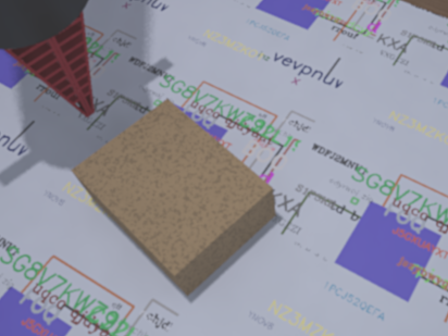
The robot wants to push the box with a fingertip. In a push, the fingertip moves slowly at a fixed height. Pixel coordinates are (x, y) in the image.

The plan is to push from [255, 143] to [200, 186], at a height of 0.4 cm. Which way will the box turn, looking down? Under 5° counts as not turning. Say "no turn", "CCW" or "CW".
no turn
